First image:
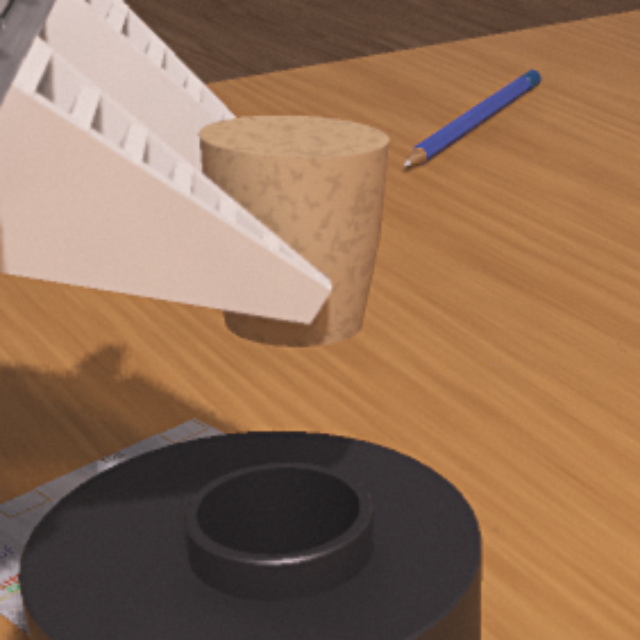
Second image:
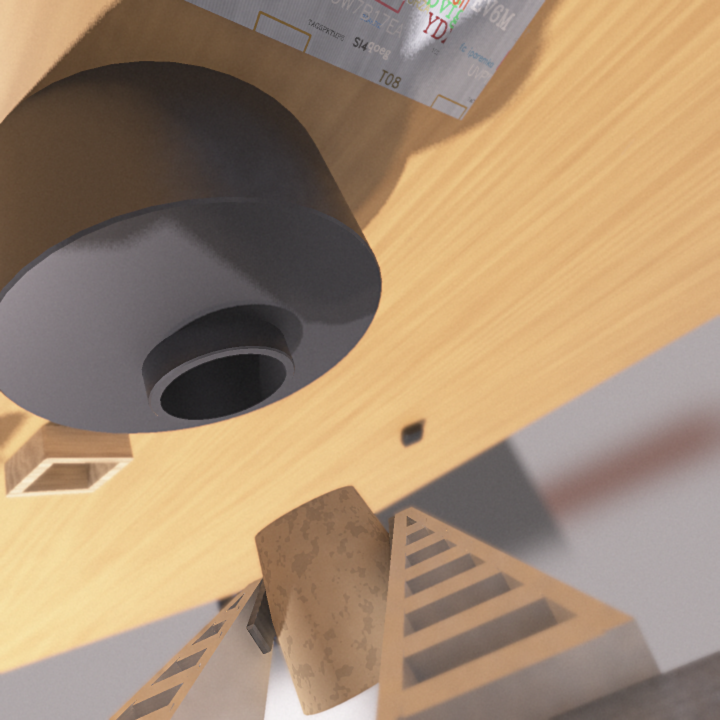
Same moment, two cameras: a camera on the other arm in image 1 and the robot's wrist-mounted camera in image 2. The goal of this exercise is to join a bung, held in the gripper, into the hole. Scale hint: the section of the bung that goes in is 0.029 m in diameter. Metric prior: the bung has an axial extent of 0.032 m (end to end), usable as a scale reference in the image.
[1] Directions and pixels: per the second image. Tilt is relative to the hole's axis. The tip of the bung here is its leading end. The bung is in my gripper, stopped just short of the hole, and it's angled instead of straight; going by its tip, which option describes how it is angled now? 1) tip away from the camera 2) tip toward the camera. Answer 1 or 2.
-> 2

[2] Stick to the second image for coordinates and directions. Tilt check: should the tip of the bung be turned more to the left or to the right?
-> right

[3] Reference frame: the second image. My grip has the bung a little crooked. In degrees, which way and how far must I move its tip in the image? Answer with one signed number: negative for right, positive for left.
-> -6°

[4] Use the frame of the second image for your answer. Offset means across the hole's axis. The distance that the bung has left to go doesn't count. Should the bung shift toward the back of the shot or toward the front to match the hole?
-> Toward the front

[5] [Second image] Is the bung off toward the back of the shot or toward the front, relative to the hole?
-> Toward the back

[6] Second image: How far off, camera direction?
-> 2 mm too far from the camera.

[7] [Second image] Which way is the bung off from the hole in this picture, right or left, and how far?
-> Right, 8 mm

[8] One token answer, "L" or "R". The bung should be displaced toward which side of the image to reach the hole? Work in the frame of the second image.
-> L

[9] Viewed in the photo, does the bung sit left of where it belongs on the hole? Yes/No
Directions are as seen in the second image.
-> No
